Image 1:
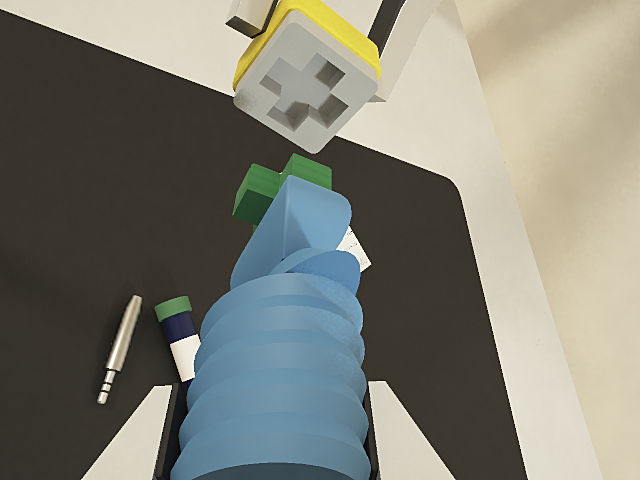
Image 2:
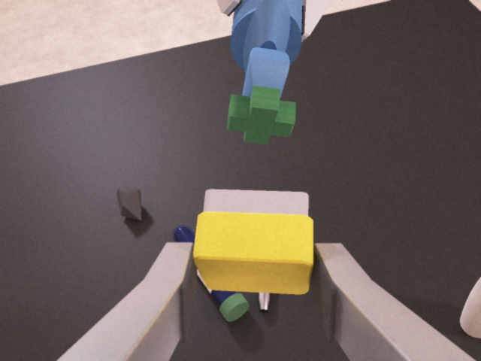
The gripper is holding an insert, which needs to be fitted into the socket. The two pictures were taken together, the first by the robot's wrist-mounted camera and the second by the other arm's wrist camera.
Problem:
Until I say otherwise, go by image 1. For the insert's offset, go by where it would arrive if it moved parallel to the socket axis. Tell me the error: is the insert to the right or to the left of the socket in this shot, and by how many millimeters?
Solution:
To the left, 1.8 millimeters
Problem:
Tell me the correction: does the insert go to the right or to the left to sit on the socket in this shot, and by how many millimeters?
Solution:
To the right, 1.8 millimeters
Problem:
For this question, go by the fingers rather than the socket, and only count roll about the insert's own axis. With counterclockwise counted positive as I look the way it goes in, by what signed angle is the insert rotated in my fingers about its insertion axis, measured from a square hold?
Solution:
-26°
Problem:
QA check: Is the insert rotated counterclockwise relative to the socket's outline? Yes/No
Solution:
Yes
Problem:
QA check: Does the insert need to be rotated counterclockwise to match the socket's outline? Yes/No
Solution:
No
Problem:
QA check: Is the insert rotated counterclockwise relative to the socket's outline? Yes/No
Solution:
Yes
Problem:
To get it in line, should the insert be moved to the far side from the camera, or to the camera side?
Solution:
To the camera side, 5.9 mm.
